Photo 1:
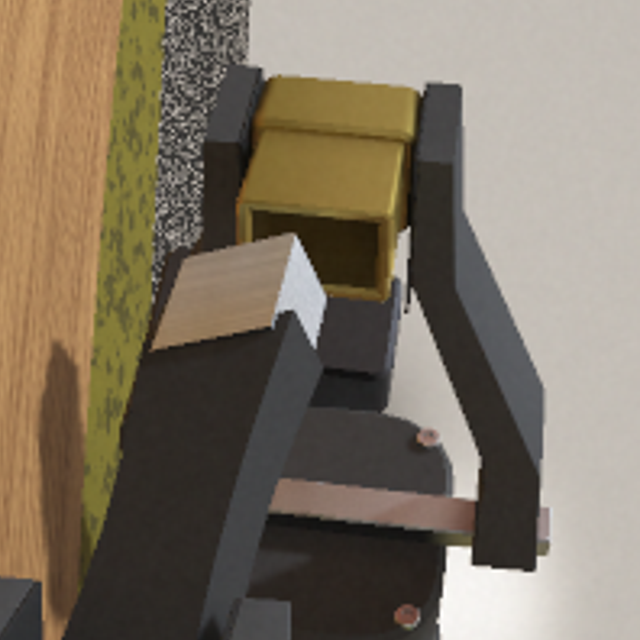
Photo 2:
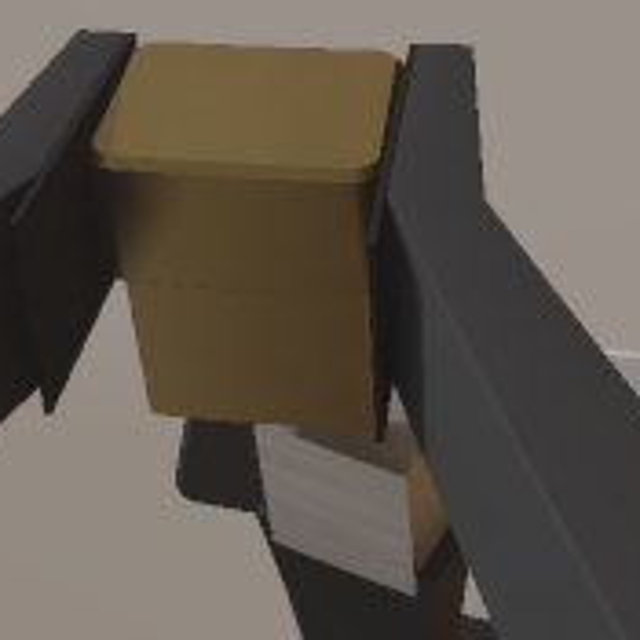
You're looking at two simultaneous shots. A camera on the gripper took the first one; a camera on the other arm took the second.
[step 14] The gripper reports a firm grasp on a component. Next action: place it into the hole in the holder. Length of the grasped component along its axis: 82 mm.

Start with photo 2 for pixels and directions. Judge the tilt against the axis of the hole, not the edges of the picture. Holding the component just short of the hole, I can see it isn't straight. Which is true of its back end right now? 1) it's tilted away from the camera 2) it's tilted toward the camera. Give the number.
1

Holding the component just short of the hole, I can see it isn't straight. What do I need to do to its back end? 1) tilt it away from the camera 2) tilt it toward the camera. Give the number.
2

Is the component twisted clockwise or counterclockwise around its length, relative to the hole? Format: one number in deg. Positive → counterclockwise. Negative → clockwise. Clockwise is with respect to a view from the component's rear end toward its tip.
22

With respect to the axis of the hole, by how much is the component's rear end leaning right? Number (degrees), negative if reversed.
1

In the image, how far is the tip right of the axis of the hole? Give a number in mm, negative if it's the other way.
6.6

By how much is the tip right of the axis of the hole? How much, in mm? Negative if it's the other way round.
6.6
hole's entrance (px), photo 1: (313, 253)
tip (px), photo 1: (256, 274)
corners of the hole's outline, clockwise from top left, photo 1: (250, 212), (378, 225), (375, 292), (252, 279)
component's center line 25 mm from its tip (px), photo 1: (216, 410)
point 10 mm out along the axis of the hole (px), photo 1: (301, 303)
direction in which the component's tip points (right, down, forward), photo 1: [0.13, -0.65, 0.75]
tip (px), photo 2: (356, 413)
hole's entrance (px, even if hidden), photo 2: (278, 367)
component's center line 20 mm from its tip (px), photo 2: (369, 542)
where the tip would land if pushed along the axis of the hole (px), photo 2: (351, 363)
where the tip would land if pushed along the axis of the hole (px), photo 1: (265, 242)

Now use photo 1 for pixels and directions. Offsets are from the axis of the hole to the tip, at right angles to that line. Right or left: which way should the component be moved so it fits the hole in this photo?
right

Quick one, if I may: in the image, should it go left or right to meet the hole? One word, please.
right
